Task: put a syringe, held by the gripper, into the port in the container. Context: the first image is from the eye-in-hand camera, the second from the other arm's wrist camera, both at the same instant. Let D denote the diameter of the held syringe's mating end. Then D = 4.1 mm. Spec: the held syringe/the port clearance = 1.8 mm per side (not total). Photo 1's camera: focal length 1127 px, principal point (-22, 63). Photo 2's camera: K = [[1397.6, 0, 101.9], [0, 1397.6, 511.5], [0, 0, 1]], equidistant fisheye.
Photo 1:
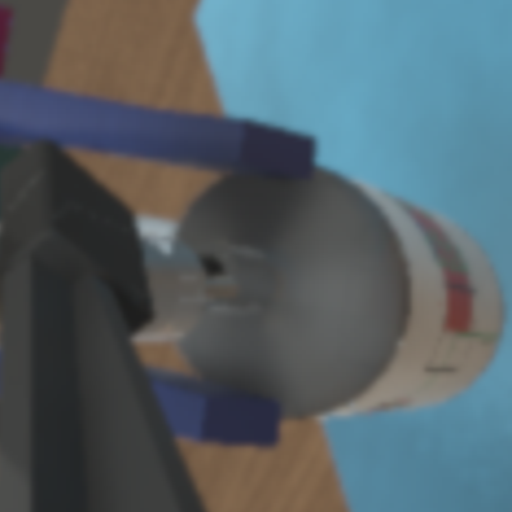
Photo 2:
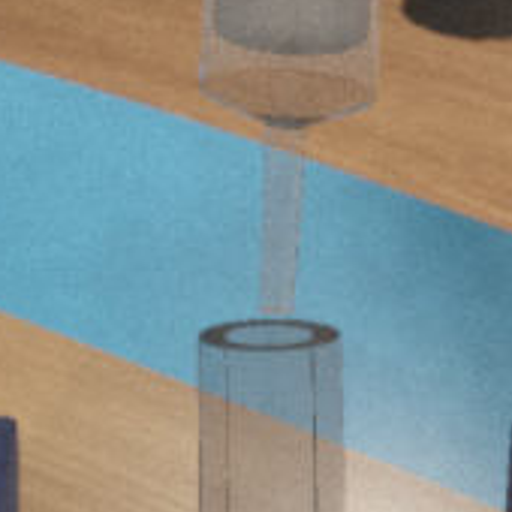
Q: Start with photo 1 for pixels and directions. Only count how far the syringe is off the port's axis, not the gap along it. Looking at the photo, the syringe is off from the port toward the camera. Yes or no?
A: Yes

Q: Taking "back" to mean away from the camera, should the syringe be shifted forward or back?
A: back

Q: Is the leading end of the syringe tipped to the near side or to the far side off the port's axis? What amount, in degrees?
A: near side, 7°

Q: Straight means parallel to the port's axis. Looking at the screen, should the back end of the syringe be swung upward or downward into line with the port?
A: upward

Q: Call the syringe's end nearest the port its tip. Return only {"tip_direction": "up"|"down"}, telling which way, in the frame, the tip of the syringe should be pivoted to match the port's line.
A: {"tip_direction": "down"}
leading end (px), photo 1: (230, 288)
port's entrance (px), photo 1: (204, 274)
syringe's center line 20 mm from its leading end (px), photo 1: (166, 287)
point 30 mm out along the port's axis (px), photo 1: (126, 262)
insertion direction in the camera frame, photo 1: [0.58, 0.21, 0.79]
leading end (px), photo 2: (275, 311)
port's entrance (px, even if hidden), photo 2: (269, 335)
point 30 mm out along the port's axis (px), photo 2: (259, 25)
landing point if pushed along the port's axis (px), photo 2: (276, 352)
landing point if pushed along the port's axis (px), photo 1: (239, 289)

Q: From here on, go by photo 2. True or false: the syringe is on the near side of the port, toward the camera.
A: False
